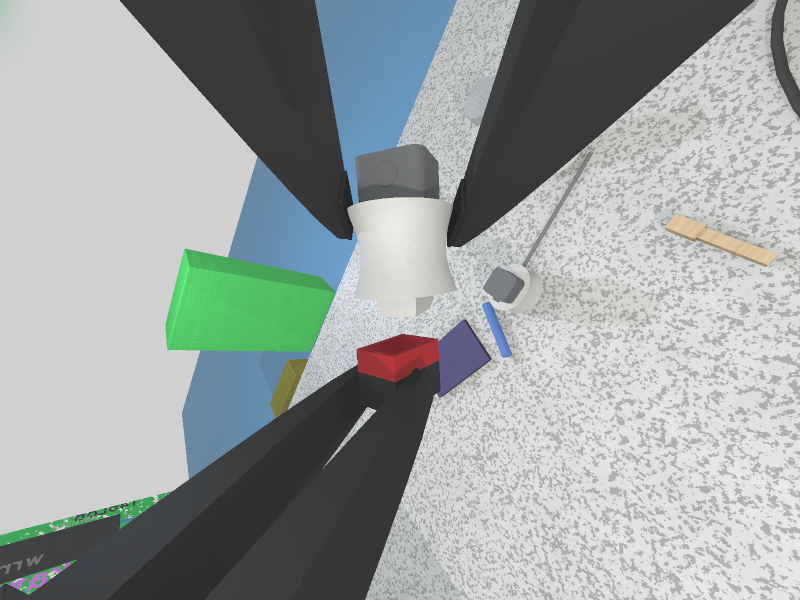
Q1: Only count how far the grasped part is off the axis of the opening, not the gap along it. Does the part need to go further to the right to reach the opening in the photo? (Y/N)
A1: N
